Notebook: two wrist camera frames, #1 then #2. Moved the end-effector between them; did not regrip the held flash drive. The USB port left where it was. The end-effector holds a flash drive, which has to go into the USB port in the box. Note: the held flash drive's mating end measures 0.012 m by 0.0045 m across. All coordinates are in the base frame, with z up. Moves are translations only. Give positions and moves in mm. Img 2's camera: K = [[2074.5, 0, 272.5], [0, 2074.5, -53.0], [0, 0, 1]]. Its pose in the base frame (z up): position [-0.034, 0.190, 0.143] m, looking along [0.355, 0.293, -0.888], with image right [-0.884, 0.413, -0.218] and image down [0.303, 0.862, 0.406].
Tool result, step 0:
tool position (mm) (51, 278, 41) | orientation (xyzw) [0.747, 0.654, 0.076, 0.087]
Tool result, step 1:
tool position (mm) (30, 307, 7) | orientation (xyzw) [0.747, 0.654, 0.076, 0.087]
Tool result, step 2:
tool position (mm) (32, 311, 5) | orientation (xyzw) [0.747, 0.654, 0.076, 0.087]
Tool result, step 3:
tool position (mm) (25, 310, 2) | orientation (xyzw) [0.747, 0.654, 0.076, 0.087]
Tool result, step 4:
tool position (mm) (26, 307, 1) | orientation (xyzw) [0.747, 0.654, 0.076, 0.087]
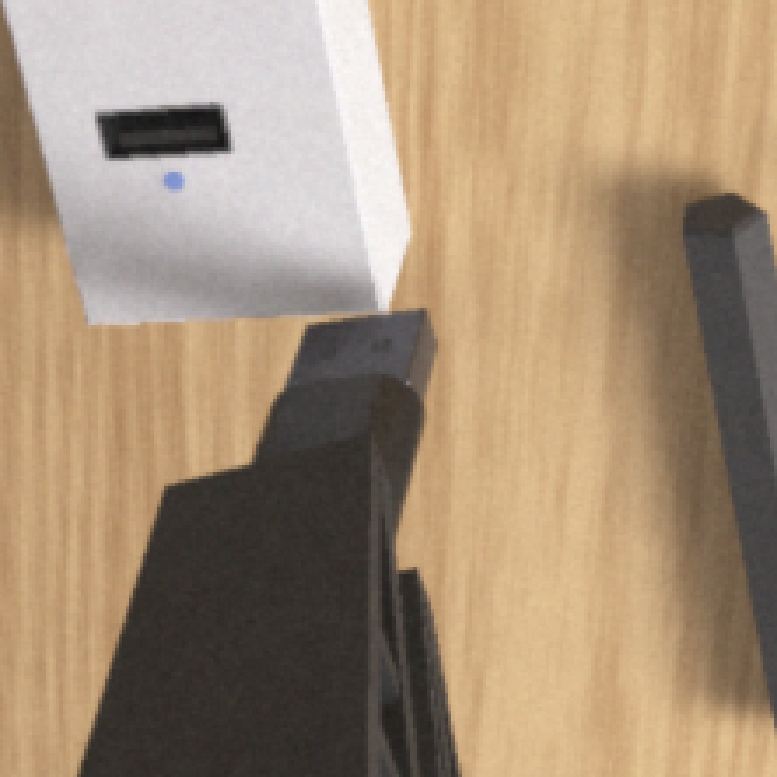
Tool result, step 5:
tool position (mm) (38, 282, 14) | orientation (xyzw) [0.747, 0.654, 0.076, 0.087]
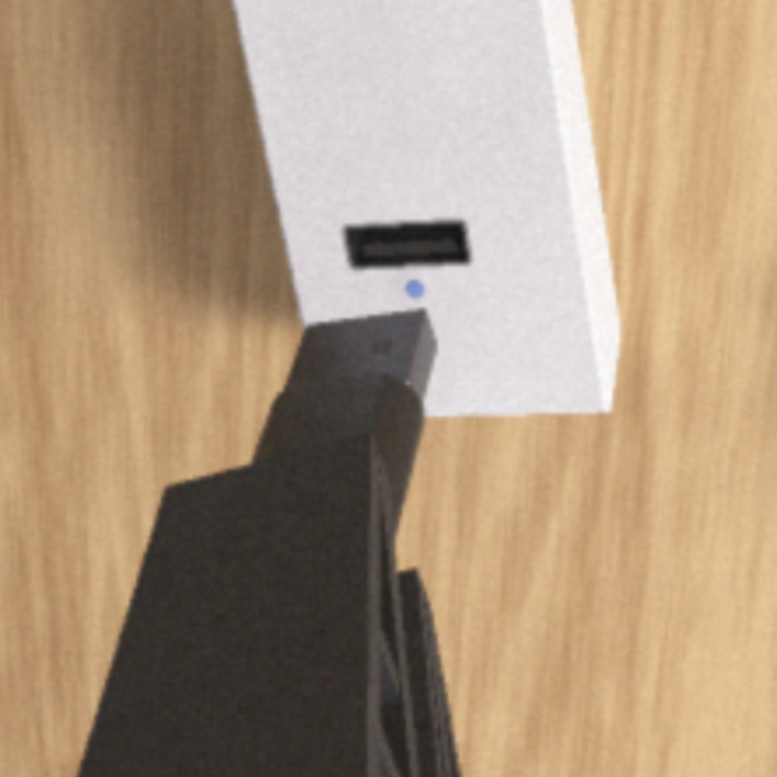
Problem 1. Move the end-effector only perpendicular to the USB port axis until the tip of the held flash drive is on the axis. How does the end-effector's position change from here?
(-1, 0, 0)

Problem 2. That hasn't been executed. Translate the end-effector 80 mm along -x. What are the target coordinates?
(-42, 282, 14)
